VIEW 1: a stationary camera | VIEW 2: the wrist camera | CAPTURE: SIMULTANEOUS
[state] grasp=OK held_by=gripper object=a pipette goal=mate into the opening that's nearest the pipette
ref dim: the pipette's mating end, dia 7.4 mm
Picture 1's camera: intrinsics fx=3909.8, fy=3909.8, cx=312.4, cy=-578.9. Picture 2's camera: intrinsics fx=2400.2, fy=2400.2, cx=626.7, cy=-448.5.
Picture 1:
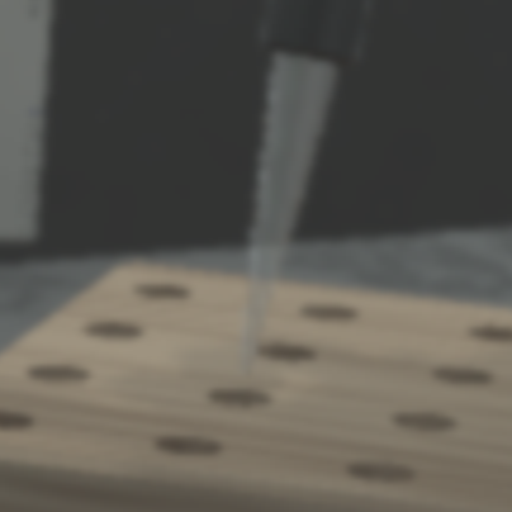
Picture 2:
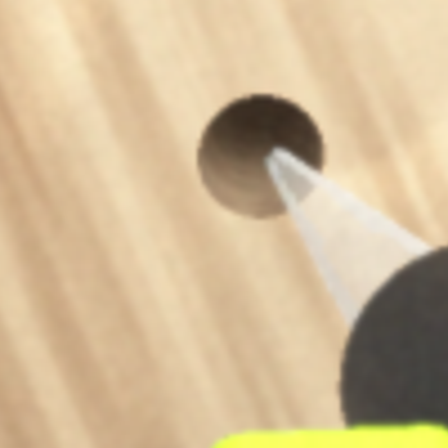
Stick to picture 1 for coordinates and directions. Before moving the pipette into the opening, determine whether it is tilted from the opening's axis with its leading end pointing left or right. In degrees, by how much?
Left, 8°
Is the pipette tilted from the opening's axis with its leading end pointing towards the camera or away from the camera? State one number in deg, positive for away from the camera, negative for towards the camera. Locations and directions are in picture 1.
-13
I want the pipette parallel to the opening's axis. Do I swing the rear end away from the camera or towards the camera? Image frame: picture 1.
Towards
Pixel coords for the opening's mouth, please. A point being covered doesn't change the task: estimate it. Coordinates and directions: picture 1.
(239, 397)
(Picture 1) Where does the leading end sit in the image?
(244, 372)
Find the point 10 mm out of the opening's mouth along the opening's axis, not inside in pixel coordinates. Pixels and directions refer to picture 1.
(245, 311)
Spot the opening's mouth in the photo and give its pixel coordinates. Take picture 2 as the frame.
(261, 156)
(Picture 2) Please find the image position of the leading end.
(277, 161)
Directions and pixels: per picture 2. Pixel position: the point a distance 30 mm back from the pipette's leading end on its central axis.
(417, 318)
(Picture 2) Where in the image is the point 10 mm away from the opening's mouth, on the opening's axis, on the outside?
(253, 208)
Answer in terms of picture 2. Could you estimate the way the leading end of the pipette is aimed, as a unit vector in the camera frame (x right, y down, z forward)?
[-0.36, -0.02, 0.93]
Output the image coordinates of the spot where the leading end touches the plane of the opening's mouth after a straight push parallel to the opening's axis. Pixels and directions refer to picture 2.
(279, 149)
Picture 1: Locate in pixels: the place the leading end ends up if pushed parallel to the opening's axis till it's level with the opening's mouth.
(242, 394)
